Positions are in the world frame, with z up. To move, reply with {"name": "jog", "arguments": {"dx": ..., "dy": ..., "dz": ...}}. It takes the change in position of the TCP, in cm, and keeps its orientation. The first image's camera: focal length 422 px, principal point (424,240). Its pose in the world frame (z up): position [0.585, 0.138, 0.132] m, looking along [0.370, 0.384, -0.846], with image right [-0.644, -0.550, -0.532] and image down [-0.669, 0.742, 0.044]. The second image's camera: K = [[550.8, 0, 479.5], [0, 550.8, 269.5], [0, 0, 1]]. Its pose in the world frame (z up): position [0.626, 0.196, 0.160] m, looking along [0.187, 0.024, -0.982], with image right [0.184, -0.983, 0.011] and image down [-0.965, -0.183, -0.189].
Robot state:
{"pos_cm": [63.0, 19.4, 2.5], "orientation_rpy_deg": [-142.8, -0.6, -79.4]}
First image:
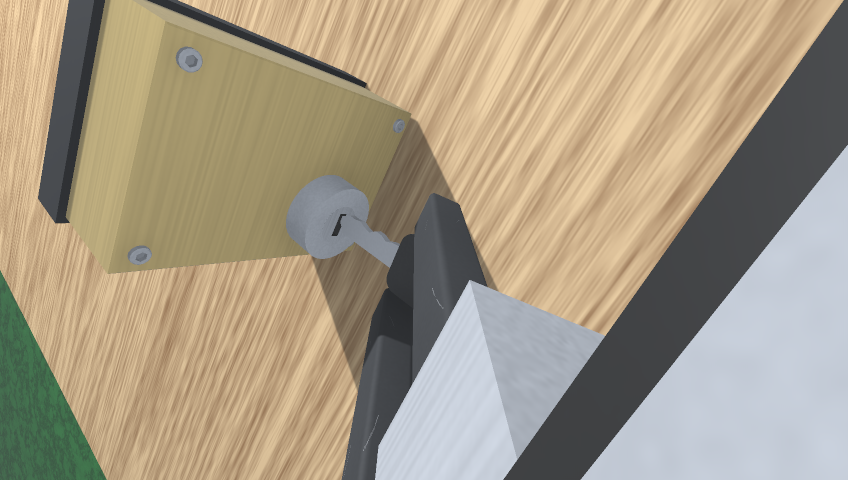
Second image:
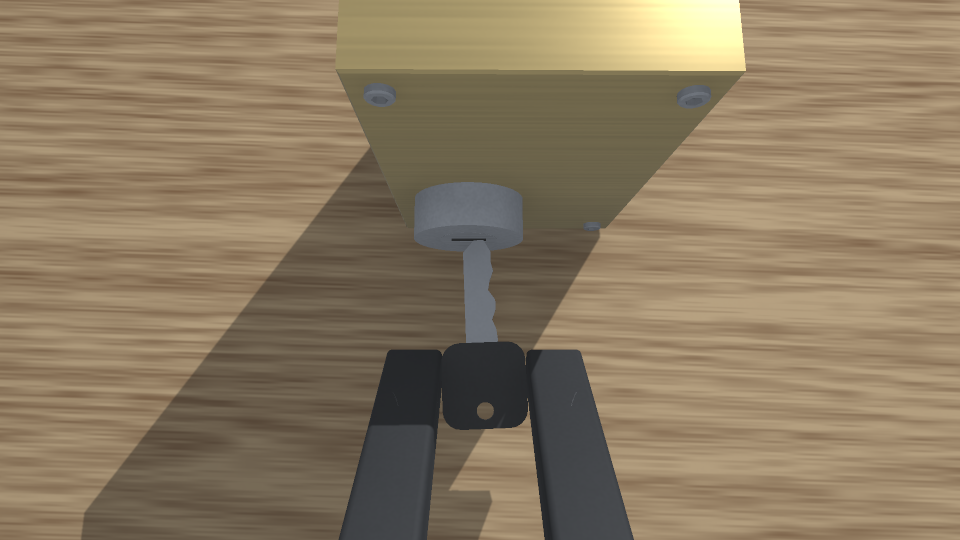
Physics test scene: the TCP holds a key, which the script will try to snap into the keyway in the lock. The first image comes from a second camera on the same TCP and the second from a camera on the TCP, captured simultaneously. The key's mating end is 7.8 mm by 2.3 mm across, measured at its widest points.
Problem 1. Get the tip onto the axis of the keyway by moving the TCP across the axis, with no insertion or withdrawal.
{"name": "jog", "arguments": {"dx": 0.0, "dy": 0.2, "dz": 0.1}}
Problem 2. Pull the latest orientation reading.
[-142.8, -0.6, -79.4]
